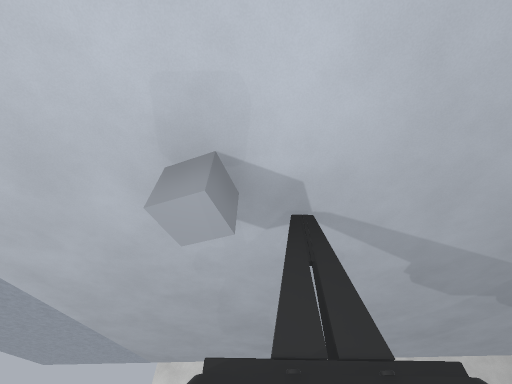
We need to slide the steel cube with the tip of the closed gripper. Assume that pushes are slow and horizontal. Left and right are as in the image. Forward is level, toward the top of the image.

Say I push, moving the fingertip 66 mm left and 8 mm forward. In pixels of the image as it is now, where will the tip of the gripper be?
(203, 207)

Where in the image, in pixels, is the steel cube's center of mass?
(198, 199)

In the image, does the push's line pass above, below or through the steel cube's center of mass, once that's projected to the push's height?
Below it

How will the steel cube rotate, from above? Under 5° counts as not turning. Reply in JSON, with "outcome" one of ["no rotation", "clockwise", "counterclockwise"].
{"outcome": "clockwise"}
